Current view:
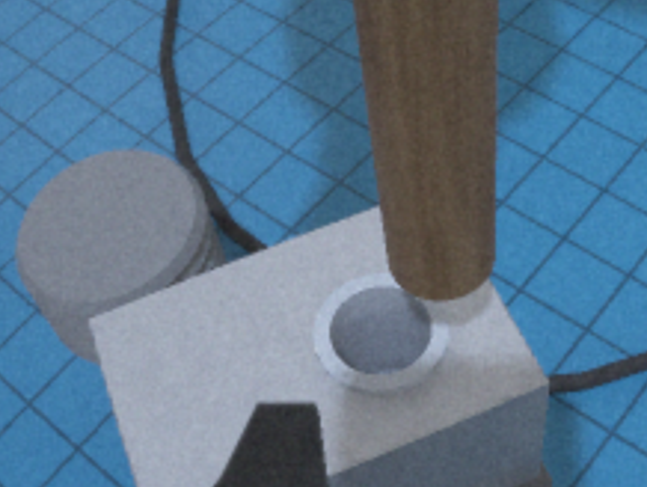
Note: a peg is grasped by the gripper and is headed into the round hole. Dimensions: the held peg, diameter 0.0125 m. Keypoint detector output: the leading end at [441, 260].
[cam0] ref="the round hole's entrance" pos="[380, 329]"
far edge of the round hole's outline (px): [376, 286]
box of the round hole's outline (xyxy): [329, 286, 432, 374]
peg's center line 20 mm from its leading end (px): [434, 145]
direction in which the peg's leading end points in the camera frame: [-0.01, 0.55, 0.84]
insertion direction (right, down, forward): [-0.01, 0.55, 0.84]
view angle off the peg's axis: 35°
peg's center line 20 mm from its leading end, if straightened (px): [434, 145]
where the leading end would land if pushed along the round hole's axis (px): [447, 348]
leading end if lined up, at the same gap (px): [365, 240]

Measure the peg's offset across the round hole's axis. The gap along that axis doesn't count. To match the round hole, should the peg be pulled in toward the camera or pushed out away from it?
Pushed out

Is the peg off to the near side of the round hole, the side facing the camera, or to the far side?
near

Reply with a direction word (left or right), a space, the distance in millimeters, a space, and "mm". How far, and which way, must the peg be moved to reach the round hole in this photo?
left 8.6 mm

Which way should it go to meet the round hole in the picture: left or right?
Left
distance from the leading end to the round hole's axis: 9.6 mm
